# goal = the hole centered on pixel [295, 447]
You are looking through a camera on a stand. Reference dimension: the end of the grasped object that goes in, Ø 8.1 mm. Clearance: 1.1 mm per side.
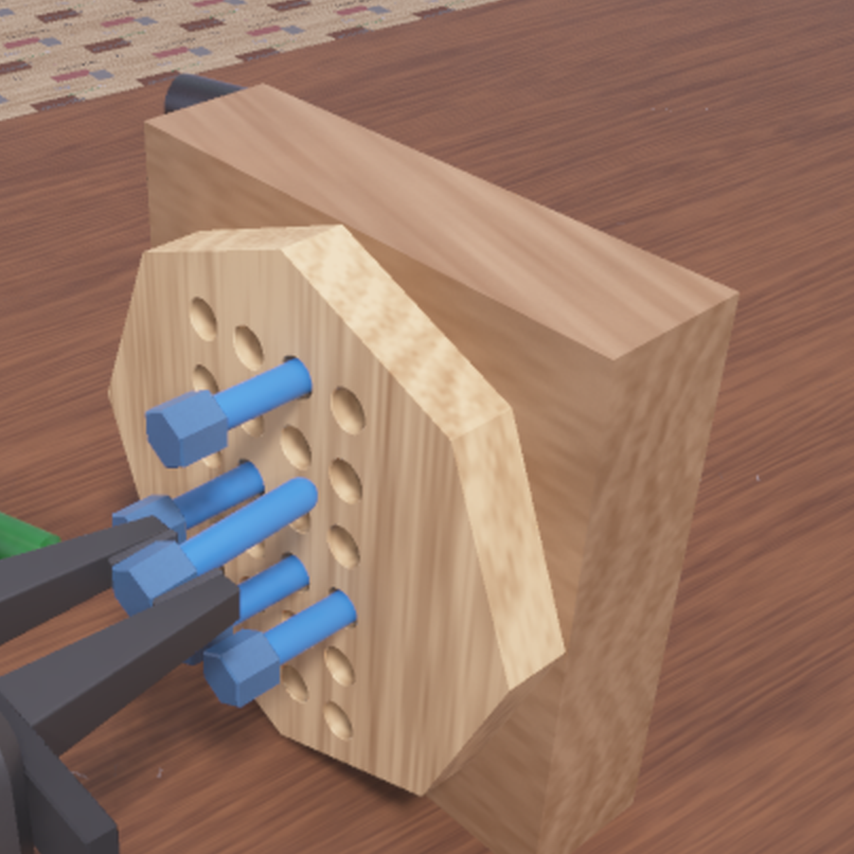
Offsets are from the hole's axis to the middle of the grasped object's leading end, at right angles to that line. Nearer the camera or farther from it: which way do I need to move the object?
Farther from it.

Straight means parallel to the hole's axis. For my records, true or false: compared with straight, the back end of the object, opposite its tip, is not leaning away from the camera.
True

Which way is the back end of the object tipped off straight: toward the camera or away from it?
The back end is tipped toward the camera.

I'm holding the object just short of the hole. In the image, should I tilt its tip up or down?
Down

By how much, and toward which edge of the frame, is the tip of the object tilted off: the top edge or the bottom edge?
3° toward the top edge

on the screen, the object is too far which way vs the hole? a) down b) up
a

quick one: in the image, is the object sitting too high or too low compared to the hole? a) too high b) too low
b
